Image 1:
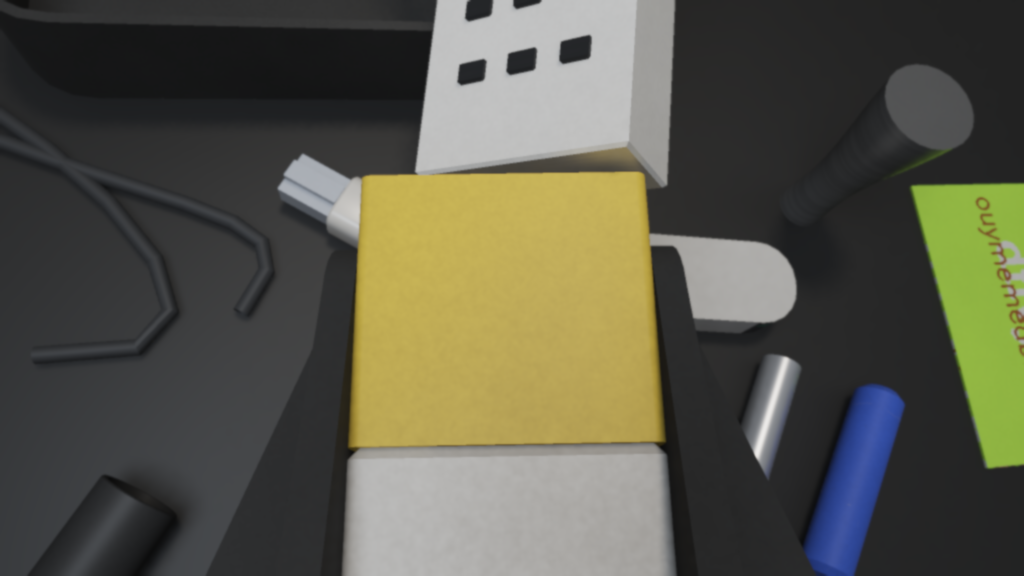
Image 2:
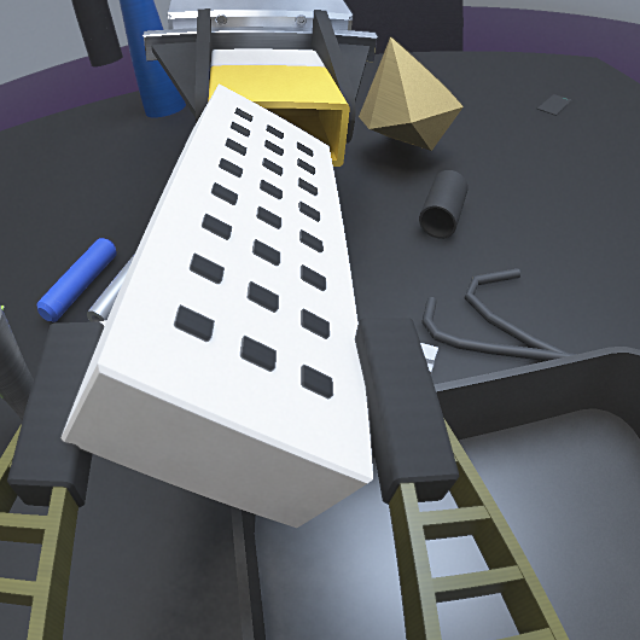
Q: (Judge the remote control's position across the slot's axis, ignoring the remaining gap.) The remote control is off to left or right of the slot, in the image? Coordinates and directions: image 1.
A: Right

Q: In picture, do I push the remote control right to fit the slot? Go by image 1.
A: No

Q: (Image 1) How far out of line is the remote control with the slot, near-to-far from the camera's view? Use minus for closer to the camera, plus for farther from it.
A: -0.7 mm

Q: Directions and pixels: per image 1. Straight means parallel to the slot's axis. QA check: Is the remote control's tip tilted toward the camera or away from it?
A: The tip is tilted 4° away from the camera.

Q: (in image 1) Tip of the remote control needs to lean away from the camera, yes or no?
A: No

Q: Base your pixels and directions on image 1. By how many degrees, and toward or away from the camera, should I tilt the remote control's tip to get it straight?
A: 4 degrees, toward the camera.

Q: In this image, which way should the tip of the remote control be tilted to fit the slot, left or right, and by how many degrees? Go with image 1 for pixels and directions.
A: Right, 6 degrees
